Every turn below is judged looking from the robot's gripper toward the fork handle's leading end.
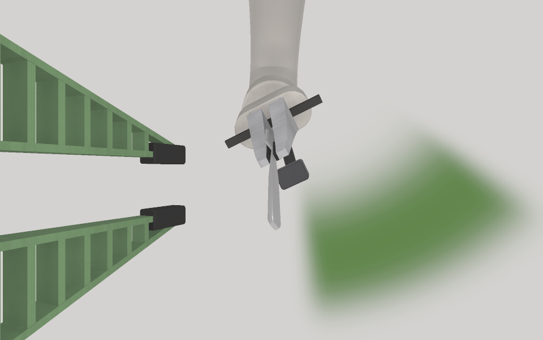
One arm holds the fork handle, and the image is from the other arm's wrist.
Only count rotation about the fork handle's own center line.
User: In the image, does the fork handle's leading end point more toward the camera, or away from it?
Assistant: Toward

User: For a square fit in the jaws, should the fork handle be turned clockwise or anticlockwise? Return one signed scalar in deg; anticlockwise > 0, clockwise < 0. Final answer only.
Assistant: 12

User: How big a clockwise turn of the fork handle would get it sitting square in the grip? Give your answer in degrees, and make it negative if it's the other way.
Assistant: -12
